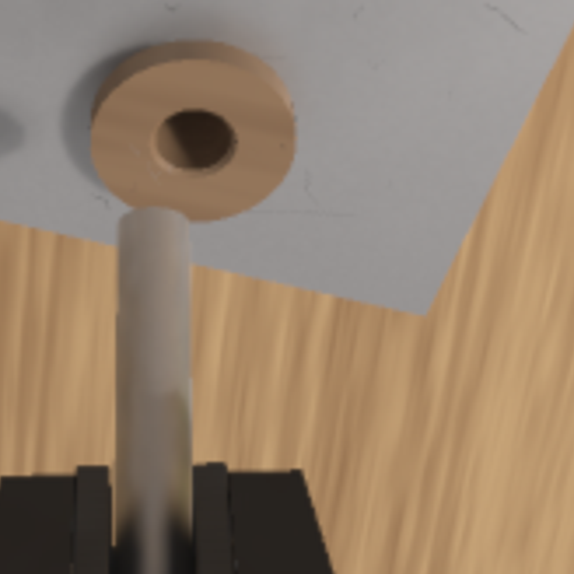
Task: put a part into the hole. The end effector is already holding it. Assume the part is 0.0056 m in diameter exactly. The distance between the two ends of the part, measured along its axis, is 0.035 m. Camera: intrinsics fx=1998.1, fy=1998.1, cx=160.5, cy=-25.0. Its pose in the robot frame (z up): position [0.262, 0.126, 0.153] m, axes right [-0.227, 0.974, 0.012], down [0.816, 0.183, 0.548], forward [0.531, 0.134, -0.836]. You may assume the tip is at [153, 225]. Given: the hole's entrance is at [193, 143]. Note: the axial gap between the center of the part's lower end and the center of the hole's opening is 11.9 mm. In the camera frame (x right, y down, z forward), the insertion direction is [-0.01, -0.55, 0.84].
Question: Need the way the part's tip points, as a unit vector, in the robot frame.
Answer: [-0.33, -0.07, -0.94]

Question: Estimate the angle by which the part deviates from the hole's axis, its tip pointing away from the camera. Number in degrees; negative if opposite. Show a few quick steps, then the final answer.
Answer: Tip at [153, 225]
20 mm back along its center line: [153, 468]
If it were straight, that would be at [156, 412]
The difference has a component of 68.2 px away from the camera
At about 10.02 px/mm, that's 68.2 / 10.02 = 6.8 mm
Its back end leans asin(6.8 / 20) = 20° that way, so its tip points toward the camera
=> -20

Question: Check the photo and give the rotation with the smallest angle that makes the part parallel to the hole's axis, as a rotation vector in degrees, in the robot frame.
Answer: [4, -20, 0]

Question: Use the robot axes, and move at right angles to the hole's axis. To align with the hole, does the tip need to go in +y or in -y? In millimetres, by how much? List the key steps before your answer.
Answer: Move right ≈ 3.4 mm, along [-0.25, 0.97, 0.00]
Move away from the camera ≈ 1.4 mm, along [0.97, 0.25, 0.00]
y: 3.4 × 0.97 + 1.4 × 0.25 = 3.6 mm
=> +y, 3.6 mm

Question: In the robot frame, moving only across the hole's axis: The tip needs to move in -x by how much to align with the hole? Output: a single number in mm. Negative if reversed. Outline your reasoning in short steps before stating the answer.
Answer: Move right ≈ 3.4 mm, along [-0.25, 0.97, 0.00]
Move away from the camera ≈ 1.4 mm, along [0.97, 0.25, 0.00]
x: 3.4 × -0.25 + 1.4 × 0.97 = 0.5 mm
=> -0.5

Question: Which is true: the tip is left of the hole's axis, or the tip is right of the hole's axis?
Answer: left

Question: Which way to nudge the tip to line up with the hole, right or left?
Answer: right

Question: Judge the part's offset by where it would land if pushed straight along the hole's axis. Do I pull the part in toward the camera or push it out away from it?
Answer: Push it out away from the camera, 1.4 mm.

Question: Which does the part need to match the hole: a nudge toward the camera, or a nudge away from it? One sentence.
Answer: It needs a nudge away from the camera.

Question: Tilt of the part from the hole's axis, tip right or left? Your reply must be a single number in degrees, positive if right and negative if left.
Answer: 1

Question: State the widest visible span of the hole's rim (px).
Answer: 77 px

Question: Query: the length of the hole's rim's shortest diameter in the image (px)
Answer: 60 px

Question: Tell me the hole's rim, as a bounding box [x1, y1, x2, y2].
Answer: [155, 113, 231, 173]

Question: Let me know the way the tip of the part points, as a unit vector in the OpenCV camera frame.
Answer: [0.00, -0.80, 0.60]

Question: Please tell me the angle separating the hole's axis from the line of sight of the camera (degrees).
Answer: 38°

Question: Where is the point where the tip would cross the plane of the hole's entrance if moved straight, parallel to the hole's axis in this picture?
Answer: [152, 131]
